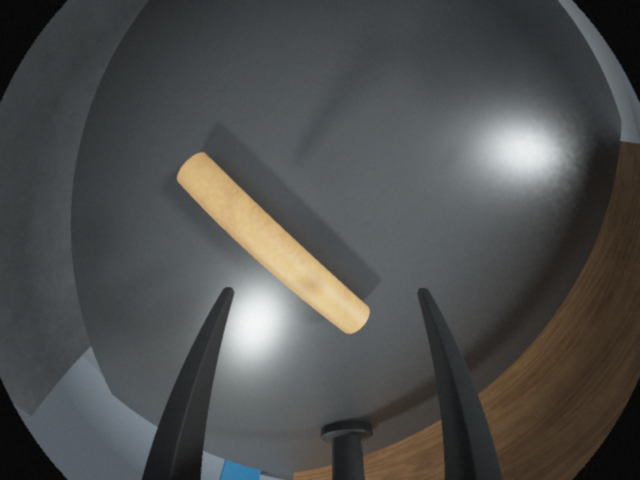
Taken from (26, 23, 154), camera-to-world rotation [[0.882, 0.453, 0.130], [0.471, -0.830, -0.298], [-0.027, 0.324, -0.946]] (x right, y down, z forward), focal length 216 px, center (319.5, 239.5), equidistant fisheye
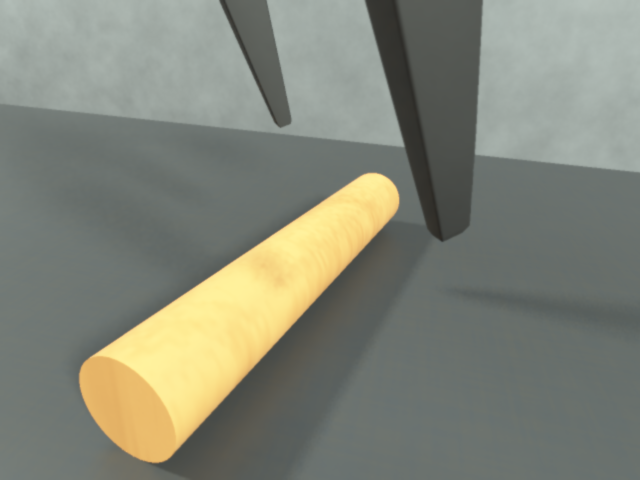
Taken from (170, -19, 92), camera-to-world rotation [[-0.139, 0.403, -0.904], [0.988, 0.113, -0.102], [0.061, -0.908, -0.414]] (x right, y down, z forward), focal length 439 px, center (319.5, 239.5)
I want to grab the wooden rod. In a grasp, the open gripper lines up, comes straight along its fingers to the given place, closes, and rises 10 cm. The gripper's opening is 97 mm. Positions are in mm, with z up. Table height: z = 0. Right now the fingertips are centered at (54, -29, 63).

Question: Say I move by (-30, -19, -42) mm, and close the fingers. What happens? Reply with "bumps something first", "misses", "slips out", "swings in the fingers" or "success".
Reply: slips out

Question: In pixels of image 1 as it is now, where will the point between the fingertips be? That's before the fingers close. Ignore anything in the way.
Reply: (274, 261)
